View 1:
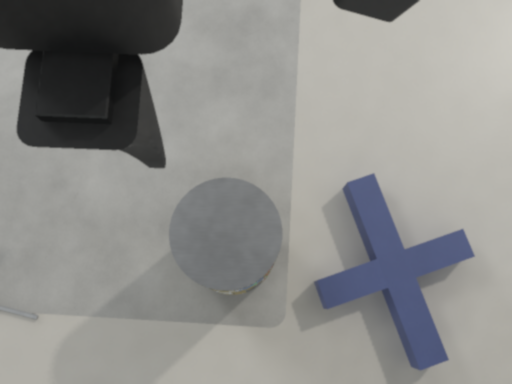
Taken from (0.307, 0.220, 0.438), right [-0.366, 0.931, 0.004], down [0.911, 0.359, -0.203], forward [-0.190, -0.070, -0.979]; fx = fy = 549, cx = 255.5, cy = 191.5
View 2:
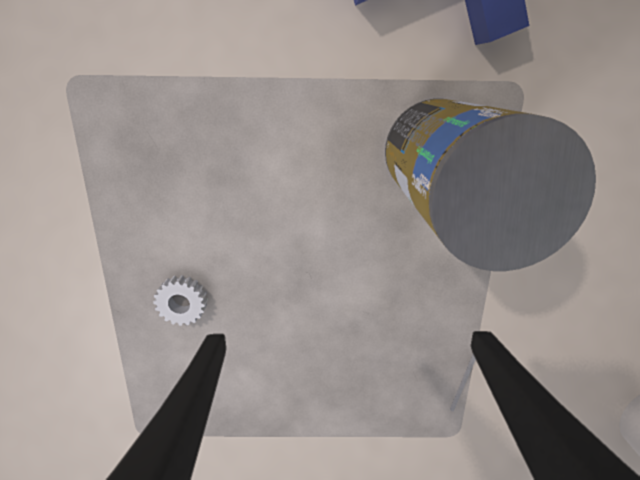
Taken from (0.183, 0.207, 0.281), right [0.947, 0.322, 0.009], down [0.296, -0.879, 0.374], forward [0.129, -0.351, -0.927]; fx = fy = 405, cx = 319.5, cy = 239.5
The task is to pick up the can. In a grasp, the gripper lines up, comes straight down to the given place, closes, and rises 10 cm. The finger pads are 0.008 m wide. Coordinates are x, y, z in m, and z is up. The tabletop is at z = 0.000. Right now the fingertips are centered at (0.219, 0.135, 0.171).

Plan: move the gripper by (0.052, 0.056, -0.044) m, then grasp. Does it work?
No.
